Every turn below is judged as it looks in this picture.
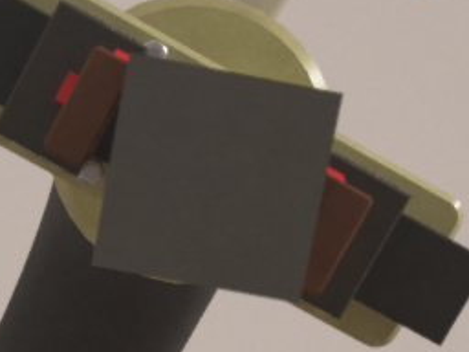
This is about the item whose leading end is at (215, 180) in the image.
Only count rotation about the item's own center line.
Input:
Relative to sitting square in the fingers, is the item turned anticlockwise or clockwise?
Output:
Anticlockwise

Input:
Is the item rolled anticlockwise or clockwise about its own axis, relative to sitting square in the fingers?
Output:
Anticlockwise
